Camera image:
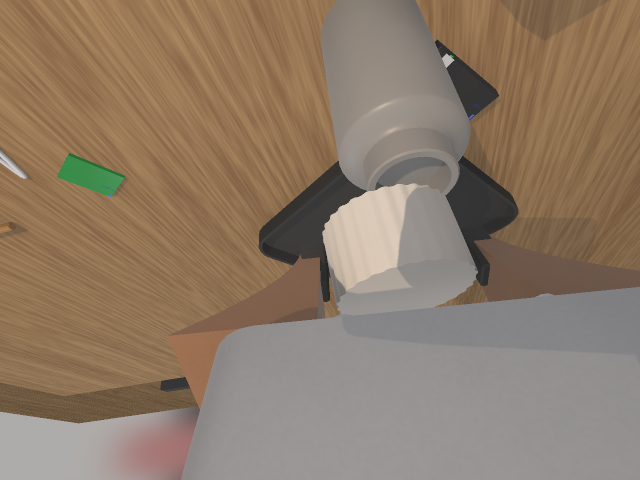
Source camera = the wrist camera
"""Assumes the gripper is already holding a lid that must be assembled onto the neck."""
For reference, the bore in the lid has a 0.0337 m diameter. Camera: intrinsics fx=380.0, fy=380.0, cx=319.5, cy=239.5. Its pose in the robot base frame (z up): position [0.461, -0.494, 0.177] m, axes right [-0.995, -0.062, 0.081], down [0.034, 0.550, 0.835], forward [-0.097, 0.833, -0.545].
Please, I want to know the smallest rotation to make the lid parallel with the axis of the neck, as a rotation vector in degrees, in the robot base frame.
[2, 5, 0]
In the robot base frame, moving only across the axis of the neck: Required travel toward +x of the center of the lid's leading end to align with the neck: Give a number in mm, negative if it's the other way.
-13.4
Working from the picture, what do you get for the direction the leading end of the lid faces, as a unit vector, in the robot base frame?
[0.09, -0.03, -1.00]
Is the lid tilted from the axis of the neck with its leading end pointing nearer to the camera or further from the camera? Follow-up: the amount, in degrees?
3° nearer
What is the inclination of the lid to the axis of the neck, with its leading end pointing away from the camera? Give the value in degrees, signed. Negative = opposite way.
-3
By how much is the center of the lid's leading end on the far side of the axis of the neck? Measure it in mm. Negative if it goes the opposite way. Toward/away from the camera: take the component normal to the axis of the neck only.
-6.8
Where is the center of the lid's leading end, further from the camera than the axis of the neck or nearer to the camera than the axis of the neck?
Nearer
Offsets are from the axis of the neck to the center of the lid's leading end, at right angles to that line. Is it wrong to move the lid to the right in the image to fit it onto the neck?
No
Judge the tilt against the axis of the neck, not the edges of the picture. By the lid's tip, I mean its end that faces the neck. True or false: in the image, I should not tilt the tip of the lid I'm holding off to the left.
True
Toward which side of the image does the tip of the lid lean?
Left
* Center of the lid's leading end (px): (385, 225)
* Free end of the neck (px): (412, 184)
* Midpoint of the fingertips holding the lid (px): (391, 245)
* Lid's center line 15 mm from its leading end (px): (398, 267)
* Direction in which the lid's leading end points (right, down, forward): [-0.17, -0.84, 0.51]
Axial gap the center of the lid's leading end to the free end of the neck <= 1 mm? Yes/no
No
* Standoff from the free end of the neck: 18.1 mm
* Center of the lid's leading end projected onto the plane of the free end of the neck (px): (375, 181)
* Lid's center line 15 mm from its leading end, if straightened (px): (394, 267)
